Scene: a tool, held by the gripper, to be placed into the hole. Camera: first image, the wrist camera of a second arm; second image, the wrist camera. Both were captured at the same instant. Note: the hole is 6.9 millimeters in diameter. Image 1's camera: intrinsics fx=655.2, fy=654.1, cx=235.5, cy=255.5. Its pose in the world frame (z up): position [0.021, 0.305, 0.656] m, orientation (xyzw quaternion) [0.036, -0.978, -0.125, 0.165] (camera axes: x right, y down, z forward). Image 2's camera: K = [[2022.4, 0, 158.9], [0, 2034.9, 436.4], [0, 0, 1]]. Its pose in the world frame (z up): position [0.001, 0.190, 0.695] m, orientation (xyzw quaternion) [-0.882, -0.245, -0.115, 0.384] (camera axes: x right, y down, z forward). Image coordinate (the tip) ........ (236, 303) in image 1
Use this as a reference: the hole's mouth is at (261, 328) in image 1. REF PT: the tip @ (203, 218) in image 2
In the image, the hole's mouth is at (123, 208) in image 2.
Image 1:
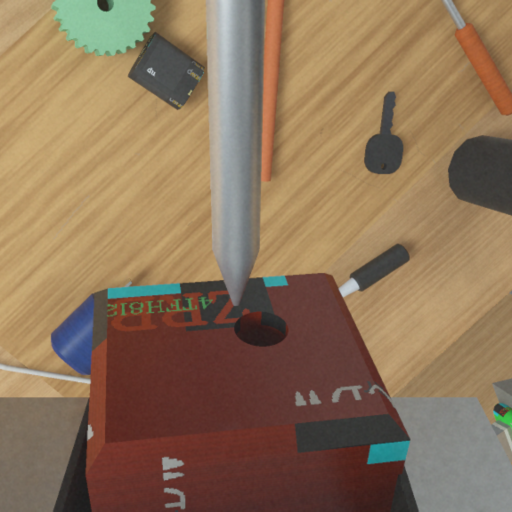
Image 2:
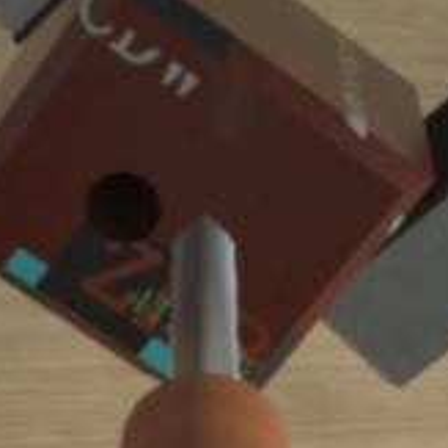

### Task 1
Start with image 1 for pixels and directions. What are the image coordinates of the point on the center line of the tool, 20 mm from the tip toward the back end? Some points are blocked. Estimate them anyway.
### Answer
(235, 133)

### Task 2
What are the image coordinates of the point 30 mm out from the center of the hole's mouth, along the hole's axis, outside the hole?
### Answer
(273, 99)

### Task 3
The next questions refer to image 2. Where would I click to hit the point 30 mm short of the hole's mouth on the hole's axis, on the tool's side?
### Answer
(99, 351)

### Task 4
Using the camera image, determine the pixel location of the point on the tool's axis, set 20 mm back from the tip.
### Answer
(203, 316)

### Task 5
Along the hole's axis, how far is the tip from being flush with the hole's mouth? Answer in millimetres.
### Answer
9.4 mm

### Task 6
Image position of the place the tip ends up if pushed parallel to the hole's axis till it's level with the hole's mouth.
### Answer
(206, 179)

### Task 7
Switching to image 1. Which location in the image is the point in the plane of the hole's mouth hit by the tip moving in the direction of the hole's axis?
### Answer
(234, 367)

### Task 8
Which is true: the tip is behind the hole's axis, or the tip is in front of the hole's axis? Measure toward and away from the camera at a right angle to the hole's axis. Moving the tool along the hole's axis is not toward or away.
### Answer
in front

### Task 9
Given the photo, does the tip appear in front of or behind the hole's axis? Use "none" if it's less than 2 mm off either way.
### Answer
in front

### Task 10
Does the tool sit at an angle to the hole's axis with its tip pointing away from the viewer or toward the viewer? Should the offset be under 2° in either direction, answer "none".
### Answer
none
